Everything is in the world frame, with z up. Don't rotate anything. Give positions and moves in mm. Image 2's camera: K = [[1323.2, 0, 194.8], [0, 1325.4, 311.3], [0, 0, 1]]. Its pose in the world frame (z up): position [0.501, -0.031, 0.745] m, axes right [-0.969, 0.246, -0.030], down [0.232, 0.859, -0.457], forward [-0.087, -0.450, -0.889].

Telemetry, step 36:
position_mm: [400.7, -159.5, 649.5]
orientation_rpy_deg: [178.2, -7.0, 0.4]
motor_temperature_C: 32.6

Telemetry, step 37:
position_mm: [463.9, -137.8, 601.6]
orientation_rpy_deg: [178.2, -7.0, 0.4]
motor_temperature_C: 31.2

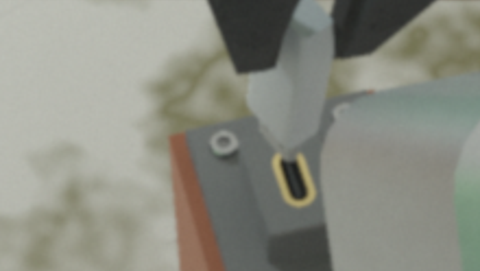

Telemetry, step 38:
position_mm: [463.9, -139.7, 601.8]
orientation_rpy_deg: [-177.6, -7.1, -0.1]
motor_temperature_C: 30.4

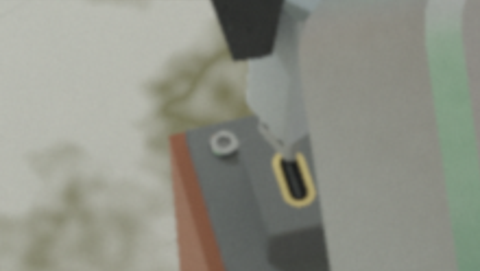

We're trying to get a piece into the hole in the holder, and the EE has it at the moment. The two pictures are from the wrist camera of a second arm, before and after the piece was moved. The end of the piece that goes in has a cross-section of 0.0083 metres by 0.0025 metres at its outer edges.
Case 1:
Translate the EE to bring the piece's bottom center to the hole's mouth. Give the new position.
[461.0, -139.6, 590.8]

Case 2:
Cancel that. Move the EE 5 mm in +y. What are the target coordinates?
[463.9, -134.7, 601.8]
